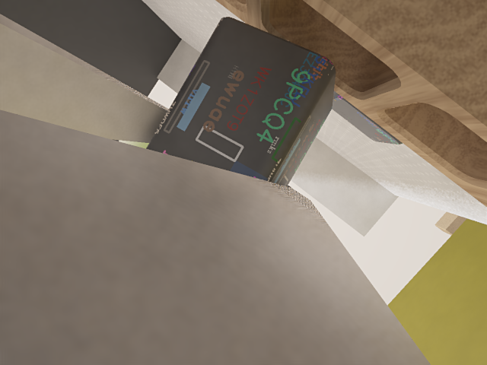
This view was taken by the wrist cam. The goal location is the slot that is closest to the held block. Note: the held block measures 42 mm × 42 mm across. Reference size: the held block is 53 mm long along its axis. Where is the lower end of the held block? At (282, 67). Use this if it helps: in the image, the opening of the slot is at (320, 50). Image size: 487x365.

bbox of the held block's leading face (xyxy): [221, 12, 335, 109]
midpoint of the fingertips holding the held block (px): (238, 166)
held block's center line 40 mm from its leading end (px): (227, 162)
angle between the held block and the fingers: 81°
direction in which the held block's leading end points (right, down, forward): [0.50, -0.87, 0.00]
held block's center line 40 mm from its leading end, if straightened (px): (218, 155)
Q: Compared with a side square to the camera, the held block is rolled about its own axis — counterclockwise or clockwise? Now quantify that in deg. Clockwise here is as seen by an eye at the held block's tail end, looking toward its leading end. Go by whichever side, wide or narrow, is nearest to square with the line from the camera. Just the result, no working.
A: counterclockwise, 20°
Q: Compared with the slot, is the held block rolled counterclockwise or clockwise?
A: counterclockwise
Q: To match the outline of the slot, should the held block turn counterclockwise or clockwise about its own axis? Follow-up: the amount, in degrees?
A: clockwise, 17°
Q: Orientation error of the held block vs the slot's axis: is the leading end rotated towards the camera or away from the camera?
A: away
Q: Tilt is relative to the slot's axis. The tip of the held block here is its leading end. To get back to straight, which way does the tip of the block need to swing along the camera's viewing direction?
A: Toward the camera
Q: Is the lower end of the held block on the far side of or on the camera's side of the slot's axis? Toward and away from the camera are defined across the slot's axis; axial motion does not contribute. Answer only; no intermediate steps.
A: far side
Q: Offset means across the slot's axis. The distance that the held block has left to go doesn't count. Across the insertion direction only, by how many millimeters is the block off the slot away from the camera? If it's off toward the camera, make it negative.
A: +15.0 mm
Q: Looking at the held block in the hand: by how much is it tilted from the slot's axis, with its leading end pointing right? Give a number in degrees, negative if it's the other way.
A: -6
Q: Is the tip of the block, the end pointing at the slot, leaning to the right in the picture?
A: No
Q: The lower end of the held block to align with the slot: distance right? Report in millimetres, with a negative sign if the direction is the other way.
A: 6.9
